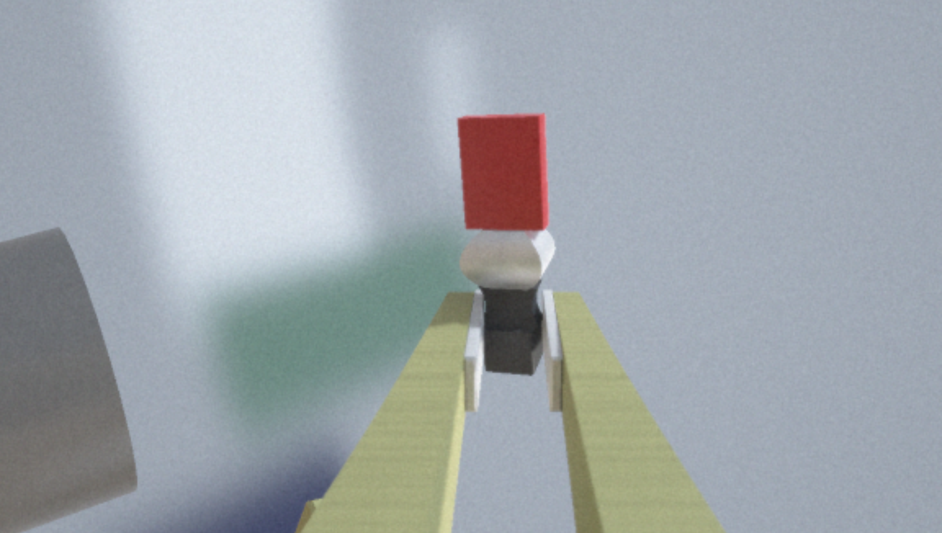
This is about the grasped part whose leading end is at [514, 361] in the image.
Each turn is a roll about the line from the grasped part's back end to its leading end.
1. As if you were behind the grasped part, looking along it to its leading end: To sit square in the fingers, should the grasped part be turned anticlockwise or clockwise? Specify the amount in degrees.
14.5 deg anticlockwise
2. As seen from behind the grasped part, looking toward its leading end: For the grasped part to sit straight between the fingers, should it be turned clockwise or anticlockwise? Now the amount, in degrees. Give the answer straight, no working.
14.5 deg anticlockwise
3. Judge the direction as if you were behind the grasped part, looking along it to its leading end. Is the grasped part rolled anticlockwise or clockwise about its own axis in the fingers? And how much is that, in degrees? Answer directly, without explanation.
14.5 deg clockwise
